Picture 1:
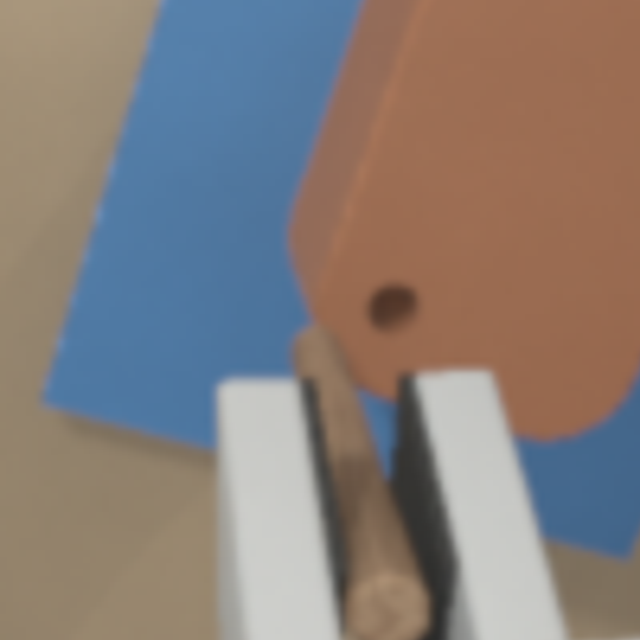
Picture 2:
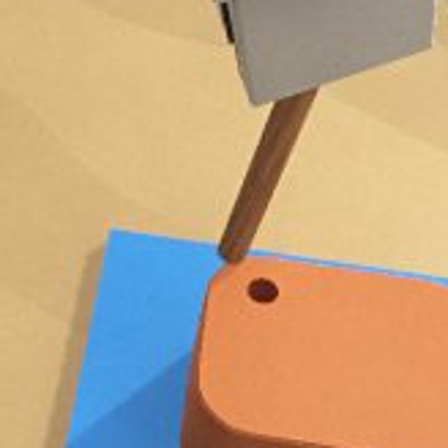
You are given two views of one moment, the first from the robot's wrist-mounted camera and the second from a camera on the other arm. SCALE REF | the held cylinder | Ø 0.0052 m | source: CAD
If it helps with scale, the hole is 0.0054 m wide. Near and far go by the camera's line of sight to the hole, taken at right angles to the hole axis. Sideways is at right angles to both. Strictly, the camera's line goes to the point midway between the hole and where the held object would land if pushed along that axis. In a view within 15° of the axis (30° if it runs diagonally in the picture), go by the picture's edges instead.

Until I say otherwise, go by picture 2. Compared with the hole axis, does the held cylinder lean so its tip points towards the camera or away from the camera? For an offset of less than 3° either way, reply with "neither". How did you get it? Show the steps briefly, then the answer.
Tip at (230, 255)
30 mm back along its center line: (285, 121)
If it were straight, that would be at (261, 130)
The difference has a component of 16.5 px away from the camera
At about 4.93 px/mm, that's 16.5 / 4.93 = 3.3 mm
Its back end leans asin(3.3 / 30) = 6° that way, so its tip points towards the camera
Final answer: Towards
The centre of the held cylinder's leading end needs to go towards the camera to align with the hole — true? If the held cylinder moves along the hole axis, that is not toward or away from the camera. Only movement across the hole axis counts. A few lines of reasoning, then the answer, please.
Picture 2: tip at (230, 255), hole at (262, 291)
Picture 1: tip at (315, 350), hole at (393, 309)
Let g be the gap along the axis, d the offset away from picture 2's camera, and s the offset to the right in picture 2
s ≈ -7.1 mm
In picture 2 it looks 4.3 mm out along the axis: 0.59 g + 0.8 d + 0.03 s = 4.3
In picture 1 it looks 0.3 mm out along the axis: 0.38 g - 0.73 d - 0.57 s = 0.3
Solving: g = 0.4 mm, d = 5.3 mm
Final answer: Yes
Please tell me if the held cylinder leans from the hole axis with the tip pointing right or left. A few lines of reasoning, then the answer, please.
Tip at (230, 255)
30 mm back along its center line: (285, 121)
If it were straight, that would be at (261, 130)
The difference has a component of 20.5 px right
At about 6.87 px/mm, that's 20.5 / 6.87 = 3.0 mm
Its back end leans asin(3.0 / 30) = 6° that way, so its tip points left
Final answer: Left
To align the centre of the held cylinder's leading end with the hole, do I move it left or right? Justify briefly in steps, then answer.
Tip at (230, 255), hole at (262, 291)
Gap along the axis ≈ 0.5 mm
Pushed straight in, it lands at (229, 256)
Its miss has a component of 41.0 px left
Scale that way ≈ 5.81 px/mm
Offset = 41.0 / 5.81 = 7.1 mm
Final answer: Right
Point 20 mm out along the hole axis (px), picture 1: (430, 387)
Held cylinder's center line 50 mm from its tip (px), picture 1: (361, 515)
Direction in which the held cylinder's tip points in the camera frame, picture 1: [0.06, -0.33, 0.94]
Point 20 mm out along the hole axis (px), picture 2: (286, 216)
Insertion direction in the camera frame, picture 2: [-0.01, 0.51, 0.86]
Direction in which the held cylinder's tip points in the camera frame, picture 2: [-0.14, 0.57, 0.81]
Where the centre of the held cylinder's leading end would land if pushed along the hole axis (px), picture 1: (315, 348)
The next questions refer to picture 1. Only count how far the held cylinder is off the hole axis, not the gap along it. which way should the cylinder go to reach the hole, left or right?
right
